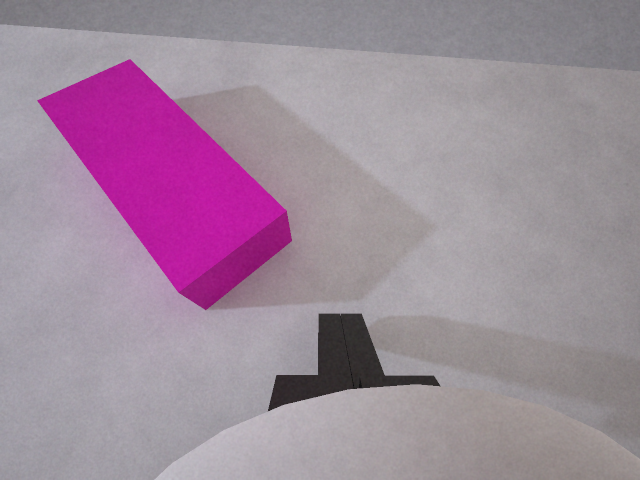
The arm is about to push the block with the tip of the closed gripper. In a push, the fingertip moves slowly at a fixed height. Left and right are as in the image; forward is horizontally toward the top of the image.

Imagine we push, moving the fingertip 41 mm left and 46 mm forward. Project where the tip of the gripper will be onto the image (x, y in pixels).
(258, 236)

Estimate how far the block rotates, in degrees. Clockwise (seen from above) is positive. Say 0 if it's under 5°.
0

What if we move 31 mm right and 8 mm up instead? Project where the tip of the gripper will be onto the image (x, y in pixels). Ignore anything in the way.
(411, 323)

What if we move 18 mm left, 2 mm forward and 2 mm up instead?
(299, 320)

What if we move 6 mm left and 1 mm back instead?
(325, 327)
